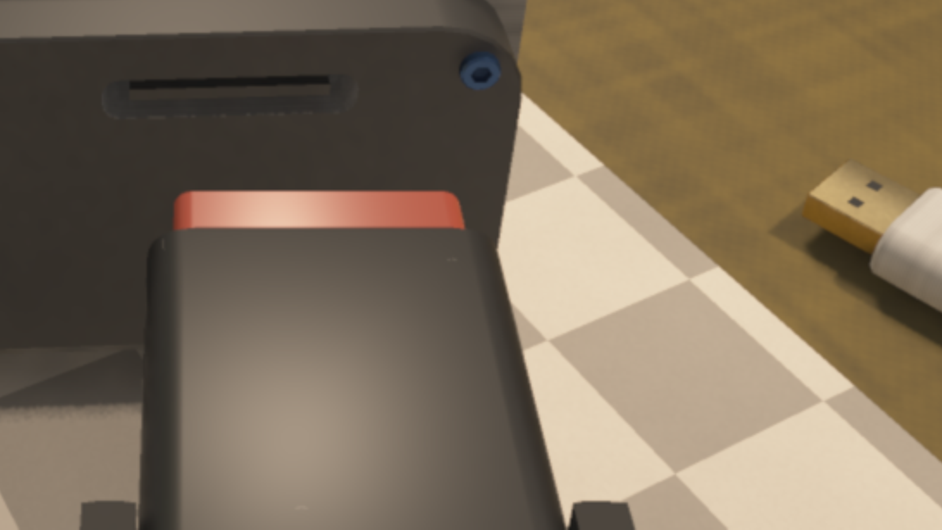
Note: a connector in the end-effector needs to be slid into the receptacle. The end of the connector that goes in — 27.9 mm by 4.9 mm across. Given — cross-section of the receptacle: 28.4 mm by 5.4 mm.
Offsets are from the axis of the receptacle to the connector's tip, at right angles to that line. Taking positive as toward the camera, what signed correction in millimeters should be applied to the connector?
-2.0 mm
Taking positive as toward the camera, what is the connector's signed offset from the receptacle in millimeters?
+2.0 mm
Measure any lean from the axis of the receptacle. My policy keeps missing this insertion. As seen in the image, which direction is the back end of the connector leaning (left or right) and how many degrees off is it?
Left, 2 degrees
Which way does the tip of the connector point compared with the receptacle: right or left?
Right
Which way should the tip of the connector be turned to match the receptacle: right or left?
Left
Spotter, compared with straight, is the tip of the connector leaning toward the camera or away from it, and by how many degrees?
Away from the camera, 3°
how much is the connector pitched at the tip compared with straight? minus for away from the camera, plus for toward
-3°
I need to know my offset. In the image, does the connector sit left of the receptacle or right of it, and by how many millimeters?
Right of it, 7.2 mm
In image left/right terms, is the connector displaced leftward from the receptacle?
No
